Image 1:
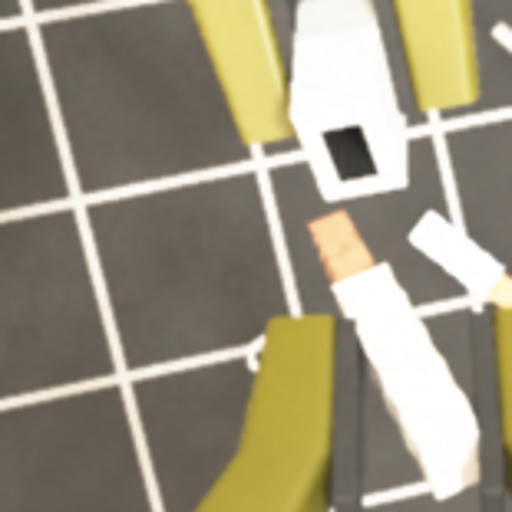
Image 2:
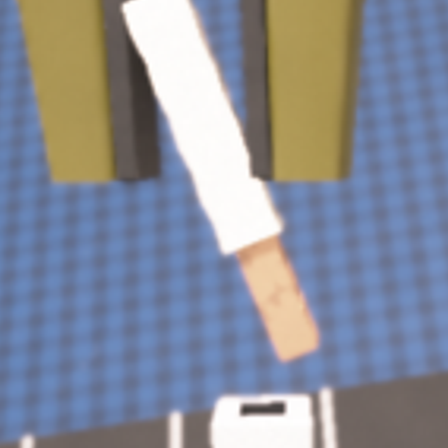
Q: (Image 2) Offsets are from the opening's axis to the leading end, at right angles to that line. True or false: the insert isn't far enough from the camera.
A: False

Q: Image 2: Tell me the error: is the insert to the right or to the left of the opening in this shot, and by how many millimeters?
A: To the right, 5 millimeters

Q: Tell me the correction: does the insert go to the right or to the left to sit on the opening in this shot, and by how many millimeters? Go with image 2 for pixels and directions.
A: To the left, 5 millimeters

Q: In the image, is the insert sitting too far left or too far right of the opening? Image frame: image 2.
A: Right

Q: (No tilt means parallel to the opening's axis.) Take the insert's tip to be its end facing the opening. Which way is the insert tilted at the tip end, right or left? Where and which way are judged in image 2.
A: Right

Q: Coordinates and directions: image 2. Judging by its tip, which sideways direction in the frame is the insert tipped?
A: Right
